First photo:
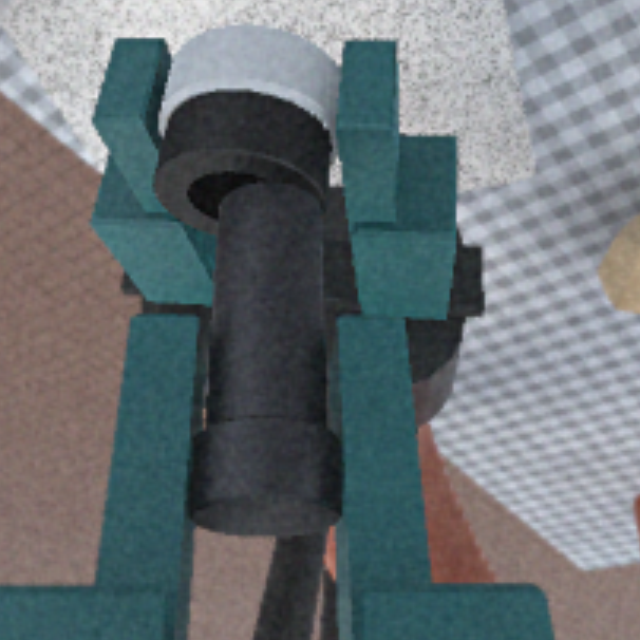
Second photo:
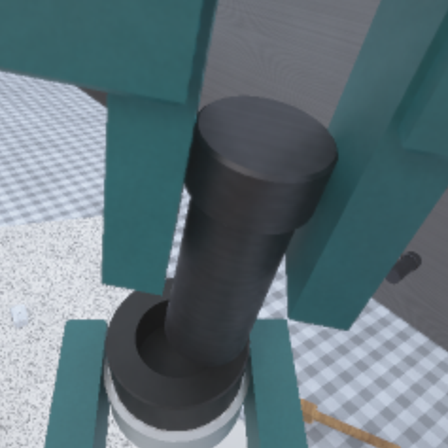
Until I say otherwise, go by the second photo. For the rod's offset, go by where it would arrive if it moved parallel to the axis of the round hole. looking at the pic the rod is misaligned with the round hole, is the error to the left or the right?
to the right
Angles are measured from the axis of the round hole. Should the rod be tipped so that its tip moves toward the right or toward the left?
Its tip should move toward the right.
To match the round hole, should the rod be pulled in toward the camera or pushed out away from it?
Pulled in
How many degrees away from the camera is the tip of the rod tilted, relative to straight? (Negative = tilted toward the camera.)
-4°
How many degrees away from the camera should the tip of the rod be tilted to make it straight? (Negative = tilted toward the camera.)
4°
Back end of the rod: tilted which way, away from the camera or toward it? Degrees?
Away from the camera, 4°
